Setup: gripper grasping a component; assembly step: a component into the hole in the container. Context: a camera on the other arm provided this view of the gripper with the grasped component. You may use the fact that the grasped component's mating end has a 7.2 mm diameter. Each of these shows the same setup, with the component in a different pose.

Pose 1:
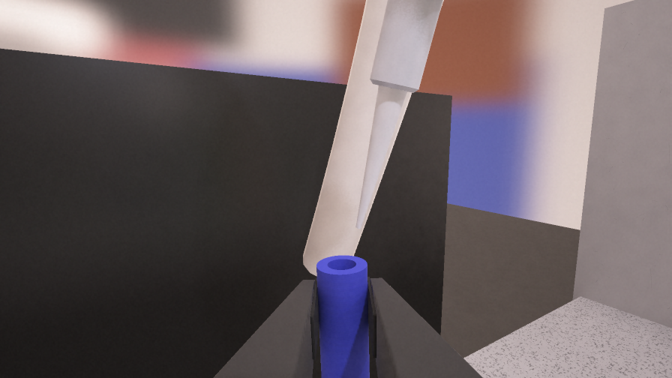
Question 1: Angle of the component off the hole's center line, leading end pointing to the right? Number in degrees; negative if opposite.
-13.8
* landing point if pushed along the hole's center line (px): [359, 263]

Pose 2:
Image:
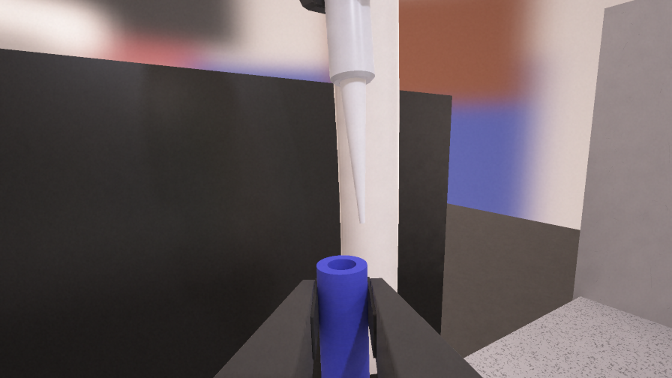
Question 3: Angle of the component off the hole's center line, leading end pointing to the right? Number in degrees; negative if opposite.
+2.3
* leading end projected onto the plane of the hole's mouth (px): [363, 267]
